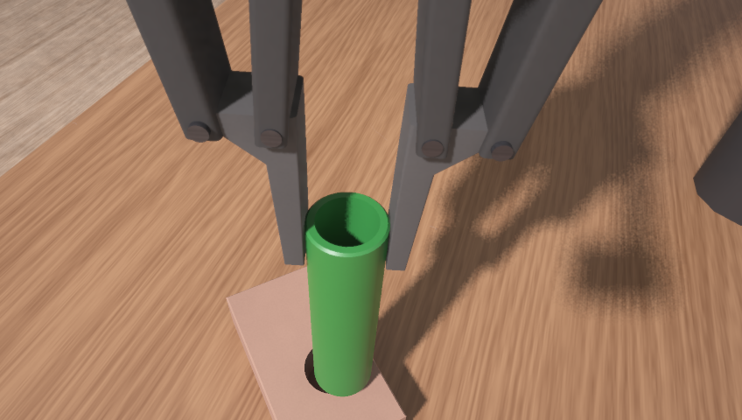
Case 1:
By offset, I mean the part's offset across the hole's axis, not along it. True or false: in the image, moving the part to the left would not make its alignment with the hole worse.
True
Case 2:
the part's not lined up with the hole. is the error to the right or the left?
to the right
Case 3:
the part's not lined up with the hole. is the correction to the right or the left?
to the left
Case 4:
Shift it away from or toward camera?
Away
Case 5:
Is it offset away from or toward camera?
Toward
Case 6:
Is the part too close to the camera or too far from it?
Too close
